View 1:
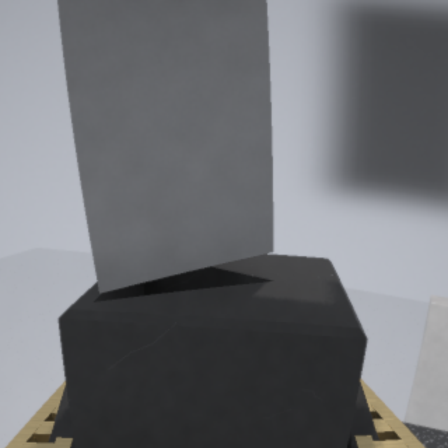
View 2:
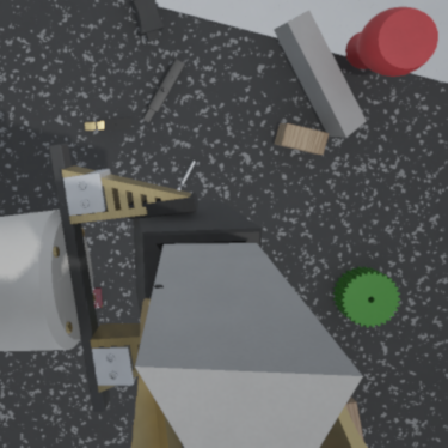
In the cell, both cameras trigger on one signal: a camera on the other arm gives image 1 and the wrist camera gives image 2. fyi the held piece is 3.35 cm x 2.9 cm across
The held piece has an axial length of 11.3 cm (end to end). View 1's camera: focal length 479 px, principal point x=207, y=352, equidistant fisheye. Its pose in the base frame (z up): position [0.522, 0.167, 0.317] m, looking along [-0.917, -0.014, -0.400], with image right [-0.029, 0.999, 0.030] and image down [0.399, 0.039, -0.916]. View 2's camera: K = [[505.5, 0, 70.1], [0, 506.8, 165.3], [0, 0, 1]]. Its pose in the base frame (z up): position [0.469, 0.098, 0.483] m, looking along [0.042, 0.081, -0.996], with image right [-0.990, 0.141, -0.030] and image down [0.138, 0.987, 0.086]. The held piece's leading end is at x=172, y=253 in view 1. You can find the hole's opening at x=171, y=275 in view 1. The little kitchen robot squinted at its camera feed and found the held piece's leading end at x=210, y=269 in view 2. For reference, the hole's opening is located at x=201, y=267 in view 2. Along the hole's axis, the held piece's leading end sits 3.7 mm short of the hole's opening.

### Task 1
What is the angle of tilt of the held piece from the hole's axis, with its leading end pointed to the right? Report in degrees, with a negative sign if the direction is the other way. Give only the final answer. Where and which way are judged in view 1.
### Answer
5
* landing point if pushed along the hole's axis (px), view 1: x=172, y=271
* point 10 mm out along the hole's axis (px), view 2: x=206, y=275

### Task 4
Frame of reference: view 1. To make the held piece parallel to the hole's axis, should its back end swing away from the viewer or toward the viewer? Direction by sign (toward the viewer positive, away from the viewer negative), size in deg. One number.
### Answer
-8
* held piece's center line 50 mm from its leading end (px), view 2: x=219, y=310
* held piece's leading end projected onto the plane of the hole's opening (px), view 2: x=208, y=266
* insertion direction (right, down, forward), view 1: [-0.02, 0.90, 0.43]
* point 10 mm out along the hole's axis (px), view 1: x=171, y=223
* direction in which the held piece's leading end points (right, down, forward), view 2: [0.22, -0.02, 0.98]
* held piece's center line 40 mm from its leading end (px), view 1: x=153, y=42

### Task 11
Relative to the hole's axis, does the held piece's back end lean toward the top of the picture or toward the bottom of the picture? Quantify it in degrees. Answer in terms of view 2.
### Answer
up, 3°

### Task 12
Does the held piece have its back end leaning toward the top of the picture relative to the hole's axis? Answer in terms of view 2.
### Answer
yes
